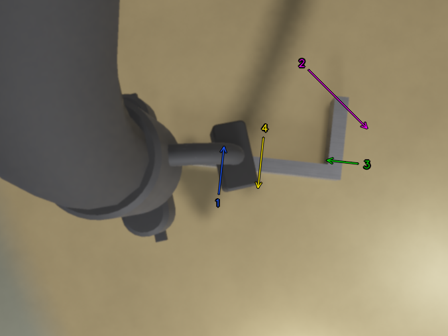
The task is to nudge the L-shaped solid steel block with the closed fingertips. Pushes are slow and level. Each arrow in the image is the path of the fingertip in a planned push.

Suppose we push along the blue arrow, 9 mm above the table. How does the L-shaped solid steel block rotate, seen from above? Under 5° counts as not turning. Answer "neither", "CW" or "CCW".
CW
